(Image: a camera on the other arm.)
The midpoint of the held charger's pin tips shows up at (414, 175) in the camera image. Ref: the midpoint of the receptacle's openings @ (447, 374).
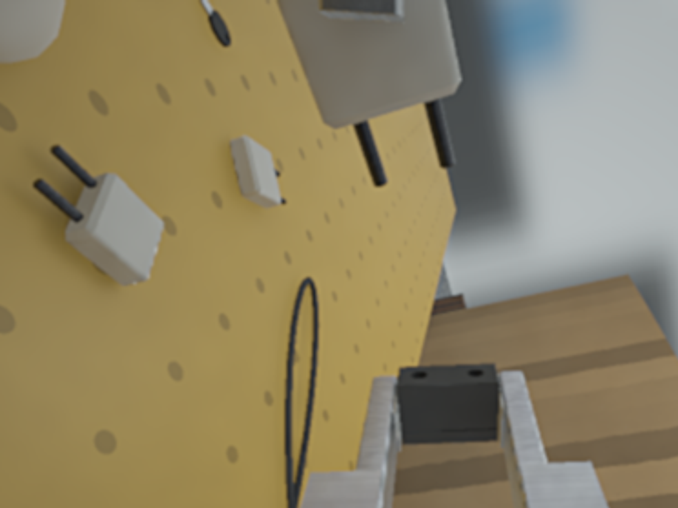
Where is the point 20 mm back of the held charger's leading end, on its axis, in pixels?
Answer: (389, 92)
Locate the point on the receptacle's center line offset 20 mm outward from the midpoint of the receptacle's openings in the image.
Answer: (445, 317)
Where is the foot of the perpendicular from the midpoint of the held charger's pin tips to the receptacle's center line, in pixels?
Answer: (440, 176)
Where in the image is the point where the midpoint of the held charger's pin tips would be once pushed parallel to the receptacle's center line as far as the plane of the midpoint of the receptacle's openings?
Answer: (426, 370)
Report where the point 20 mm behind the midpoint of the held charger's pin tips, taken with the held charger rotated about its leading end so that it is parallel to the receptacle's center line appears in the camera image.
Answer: (408, 88)
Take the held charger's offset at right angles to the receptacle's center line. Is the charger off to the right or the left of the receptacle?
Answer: It's off to the left.
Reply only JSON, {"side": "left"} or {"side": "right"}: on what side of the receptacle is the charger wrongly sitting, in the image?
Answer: {"side": "left"}
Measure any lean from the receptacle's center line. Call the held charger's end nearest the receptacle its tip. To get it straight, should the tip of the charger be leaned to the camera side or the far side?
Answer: Lean it 10° to the camera side.
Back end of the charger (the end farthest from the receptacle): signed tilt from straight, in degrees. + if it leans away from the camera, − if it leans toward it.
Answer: -10°
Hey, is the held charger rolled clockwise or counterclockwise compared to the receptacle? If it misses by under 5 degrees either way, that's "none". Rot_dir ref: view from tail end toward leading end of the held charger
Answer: none
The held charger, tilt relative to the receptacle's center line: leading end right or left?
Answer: Right
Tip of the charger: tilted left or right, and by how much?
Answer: Right by 13°
